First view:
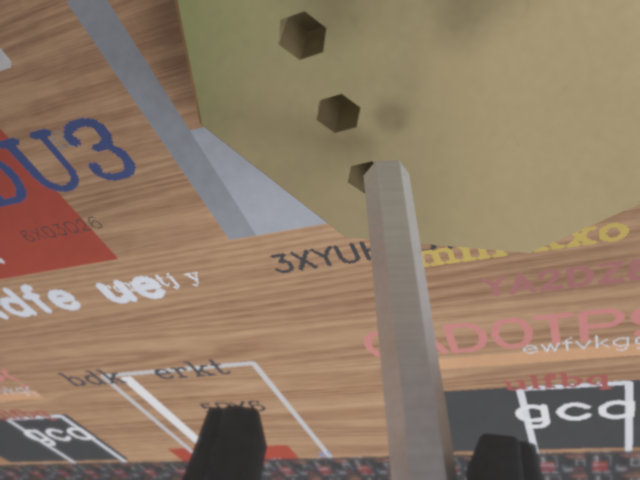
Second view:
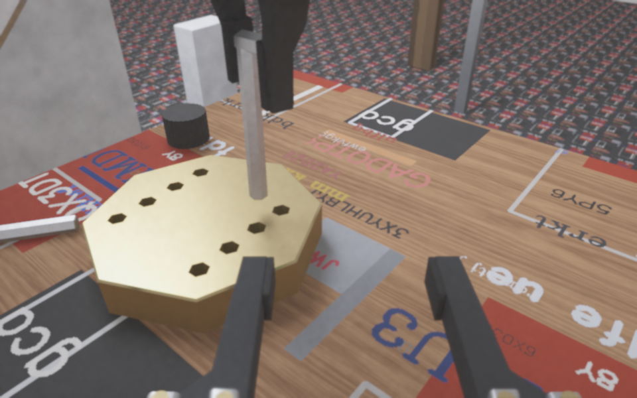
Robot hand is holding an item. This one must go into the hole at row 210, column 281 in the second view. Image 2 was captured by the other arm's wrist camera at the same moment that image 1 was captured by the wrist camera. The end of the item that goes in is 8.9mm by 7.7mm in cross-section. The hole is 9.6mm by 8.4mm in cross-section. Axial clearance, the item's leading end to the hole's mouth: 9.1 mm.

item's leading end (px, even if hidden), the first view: (386, 173)
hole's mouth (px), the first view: (367, 177)
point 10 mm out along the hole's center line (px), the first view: (364, 209)
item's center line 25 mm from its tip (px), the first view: (399, 278)
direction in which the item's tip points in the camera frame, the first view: [-0.02, -0.79, 0.62]
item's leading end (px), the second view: (258, 196)
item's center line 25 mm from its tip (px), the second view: (254, 147)
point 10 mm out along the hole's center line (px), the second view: (279, 193)
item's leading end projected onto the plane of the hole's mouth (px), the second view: (260, 212)
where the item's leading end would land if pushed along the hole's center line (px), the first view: (388, 144)
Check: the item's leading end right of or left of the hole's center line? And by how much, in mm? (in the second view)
10 mm left
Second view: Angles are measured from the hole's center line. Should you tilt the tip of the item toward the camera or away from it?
away
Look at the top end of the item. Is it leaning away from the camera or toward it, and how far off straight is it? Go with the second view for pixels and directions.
Away from the camera, 9 degrees
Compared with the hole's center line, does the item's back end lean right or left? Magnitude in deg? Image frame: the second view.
1° right
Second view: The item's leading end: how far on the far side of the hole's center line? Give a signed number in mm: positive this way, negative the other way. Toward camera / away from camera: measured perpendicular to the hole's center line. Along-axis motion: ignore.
0
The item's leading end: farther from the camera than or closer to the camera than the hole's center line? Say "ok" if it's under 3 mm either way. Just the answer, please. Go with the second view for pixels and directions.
ok
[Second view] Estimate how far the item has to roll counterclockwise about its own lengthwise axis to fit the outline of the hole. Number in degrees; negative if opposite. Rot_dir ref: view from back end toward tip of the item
22
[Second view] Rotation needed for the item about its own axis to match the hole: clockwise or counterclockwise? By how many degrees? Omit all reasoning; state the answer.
22° counterclockwise
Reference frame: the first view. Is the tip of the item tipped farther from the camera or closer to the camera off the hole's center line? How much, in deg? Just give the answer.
4° closer
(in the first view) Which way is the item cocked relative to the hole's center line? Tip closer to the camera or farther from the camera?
closer
